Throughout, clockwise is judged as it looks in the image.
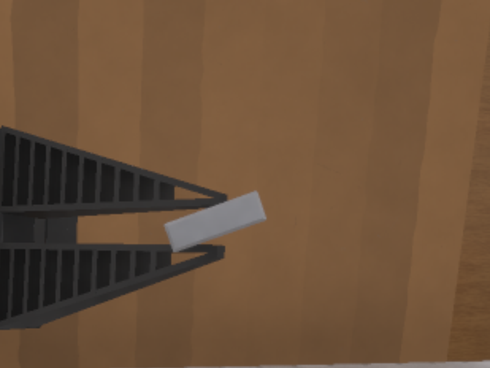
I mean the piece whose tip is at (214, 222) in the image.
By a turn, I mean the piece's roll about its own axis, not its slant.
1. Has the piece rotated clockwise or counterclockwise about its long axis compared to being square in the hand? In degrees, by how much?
22° counterclockwise
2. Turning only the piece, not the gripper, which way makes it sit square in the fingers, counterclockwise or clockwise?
Clockwise
